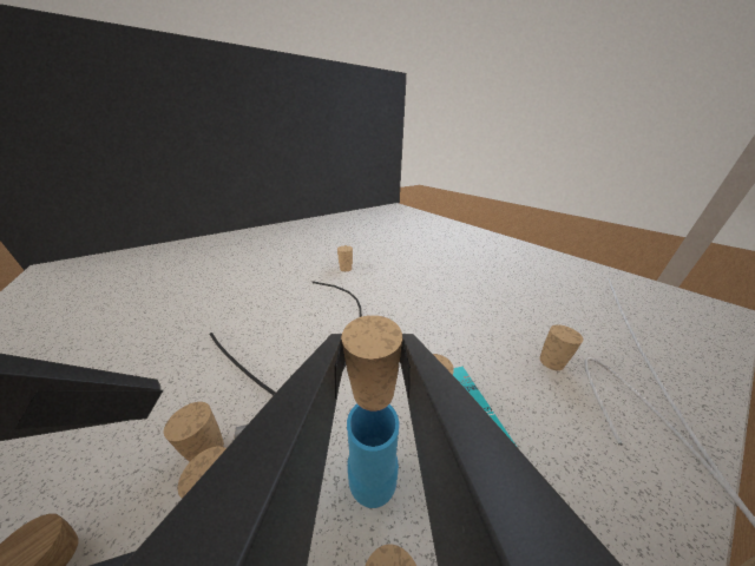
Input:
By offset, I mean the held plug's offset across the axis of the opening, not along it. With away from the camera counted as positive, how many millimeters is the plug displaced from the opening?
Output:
3 mm
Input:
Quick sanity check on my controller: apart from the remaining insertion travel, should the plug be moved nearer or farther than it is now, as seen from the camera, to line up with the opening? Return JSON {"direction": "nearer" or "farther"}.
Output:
{"direction": "nearer"}
